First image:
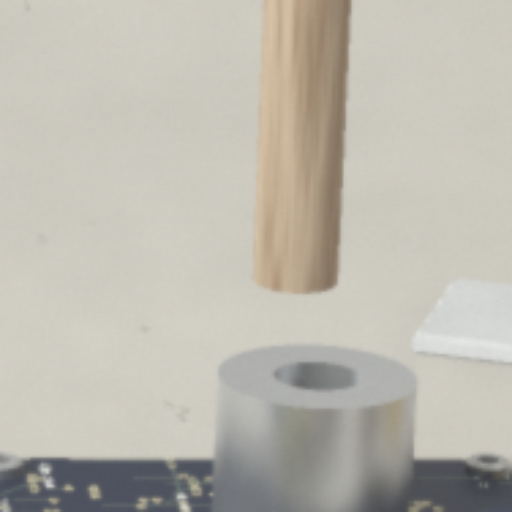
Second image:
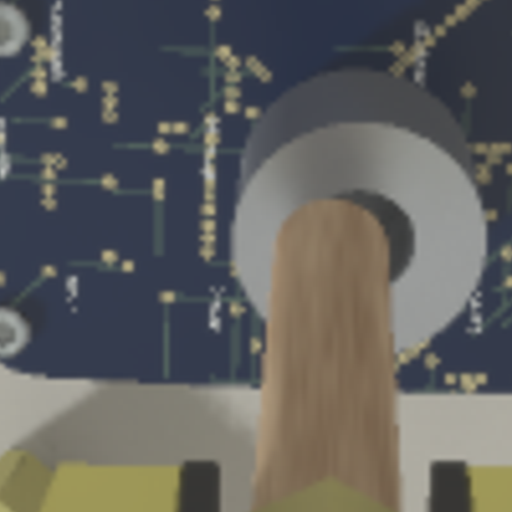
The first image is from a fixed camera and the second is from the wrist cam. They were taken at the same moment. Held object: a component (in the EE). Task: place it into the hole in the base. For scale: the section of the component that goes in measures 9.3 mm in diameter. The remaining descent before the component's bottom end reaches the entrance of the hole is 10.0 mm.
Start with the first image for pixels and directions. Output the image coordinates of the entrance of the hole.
(317, 376)
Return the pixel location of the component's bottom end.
(295, 280)
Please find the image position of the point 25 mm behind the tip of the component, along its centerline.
(304, 58)
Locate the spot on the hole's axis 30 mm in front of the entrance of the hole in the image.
(331, 110)
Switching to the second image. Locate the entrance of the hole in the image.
(359, 242)
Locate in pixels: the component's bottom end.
(331, 252)
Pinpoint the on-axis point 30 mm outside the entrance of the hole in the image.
(366, 388)
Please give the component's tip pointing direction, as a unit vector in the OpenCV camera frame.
[0.01, -0.15, 0.99]
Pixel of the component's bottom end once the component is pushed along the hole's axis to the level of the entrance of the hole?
(330, 210)
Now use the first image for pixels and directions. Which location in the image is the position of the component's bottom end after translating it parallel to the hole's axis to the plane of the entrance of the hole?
(290, 367)
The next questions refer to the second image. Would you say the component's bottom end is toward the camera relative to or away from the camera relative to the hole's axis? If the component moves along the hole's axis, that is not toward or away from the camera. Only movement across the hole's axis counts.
Toward
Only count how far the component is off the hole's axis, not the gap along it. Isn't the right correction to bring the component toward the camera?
No
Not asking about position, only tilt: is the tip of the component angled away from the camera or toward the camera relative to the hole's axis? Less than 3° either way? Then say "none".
none
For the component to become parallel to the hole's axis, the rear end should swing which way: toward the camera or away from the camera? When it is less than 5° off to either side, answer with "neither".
neither
